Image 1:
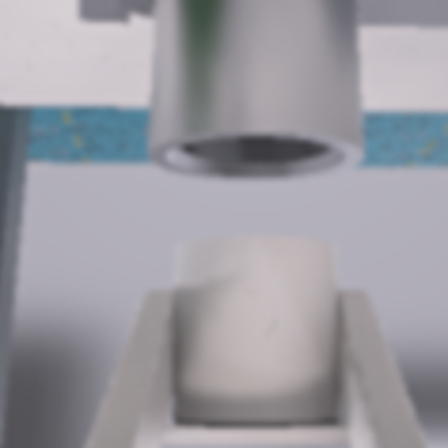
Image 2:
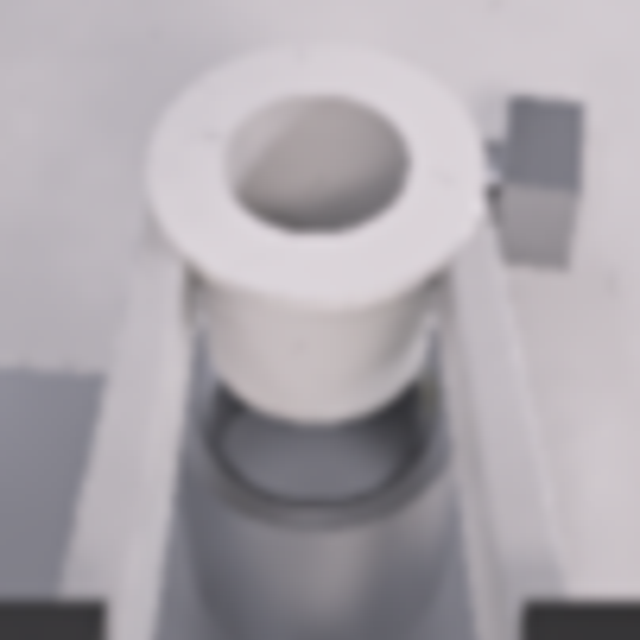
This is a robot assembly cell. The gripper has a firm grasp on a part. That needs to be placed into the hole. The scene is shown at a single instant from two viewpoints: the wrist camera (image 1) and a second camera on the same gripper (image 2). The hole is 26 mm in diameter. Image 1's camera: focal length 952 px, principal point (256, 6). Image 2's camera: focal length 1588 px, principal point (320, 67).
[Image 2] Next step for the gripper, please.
It's lined up and straight, so guide it straight in.
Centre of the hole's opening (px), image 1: (256, 158)
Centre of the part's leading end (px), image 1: (256, 248)
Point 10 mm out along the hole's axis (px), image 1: (256, 218)
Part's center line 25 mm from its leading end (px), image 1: (256, 415)
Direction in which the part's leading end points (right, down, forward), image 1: [0.00, -0.92, 0.38]
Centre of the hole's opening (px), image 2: (317, 397)
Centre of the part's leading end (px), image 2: (317, 325)
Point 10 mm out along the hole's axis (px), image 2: (317, 350)
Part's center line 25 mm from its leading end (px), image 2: (316, 183)
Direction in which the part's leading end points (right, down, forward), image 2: [0.00, 0.71, 0.71]
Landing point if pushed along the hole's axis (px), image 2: (317, 397)
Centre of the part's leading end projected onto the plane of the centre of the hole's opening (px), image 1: (256, 158)
